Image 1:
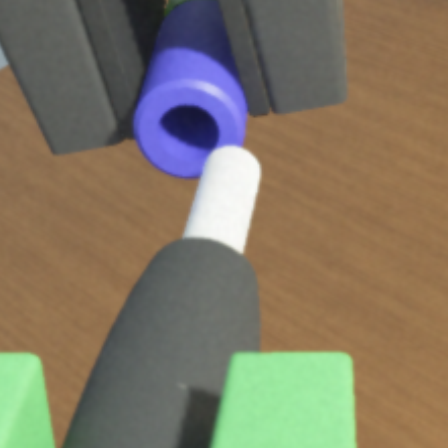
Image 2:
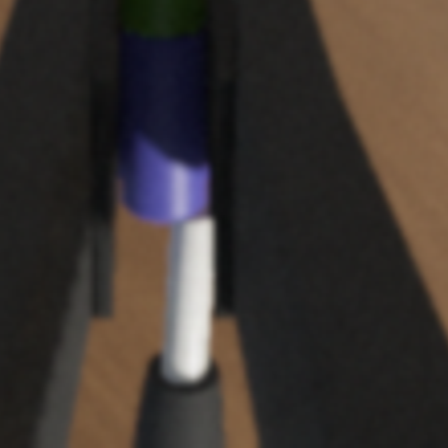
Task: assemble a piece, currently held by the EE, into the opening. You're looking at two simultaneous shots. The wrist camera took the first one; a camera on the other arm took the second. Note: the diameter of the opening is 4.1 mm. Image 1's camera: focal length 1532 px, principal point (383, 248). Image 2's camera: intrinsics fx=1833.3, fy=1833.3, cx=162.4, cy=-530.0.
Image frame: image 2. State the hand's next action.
Tilt the piece's back end 3° to the right, pivoting on its tip. Shift the piece 2.5 mm to the left and 2.2 mm nearer to the camera. Then slide it straight in.
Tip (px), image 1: (232, 170)
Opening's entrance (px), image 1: (188, 132)
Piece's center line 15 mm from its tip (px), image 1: (200, 290)
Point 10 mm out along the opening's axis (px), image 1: (173, 203)
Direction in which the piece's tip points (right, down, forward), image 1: [0.03, -0.49, 0.87]
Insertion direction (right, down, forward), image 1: [-0.02, -0.49, 0.87]
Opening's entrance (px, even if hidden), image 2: (162, 200)
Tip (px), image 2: (193, 211)
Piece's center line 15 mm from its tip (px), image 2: (183, 376)
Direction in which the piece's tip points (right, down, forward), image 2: [0.06, -0.99, -0.14]
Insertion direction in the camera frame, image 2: [0.00, -0.99, -0.14]
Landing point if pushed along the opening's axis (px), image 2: (193, 186)
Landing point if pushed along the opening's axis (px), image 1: (234, 155)
